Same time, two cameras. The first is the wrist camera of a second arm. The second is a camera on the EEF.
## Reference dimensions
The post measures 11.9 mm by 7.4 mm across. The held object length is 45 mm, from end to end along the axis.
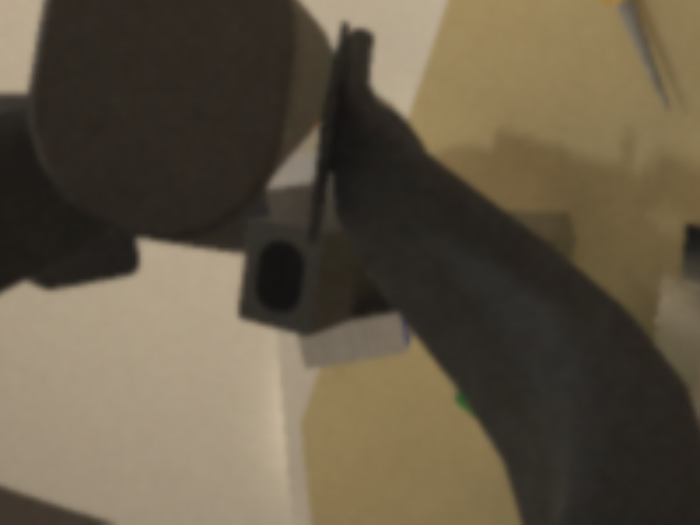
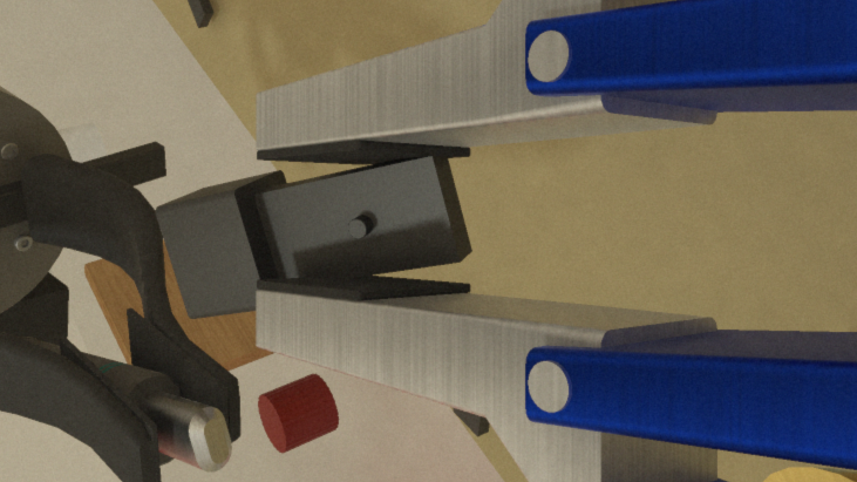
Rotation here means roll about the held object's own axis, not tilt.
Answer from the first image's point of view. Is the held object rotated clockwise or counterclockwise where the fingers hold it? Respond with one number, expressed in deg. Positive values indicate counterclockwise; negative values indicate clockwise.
-16
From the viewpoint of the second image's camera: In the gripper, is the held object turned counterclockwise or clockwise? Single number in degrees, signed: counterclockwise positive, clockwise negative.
16
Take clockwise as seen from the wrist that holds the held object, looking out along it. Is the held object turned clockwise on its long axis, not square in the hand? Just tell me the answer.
no
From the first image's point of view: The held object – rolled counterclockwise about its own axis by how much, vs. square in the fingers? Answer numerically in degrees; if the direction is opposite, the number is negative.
-16
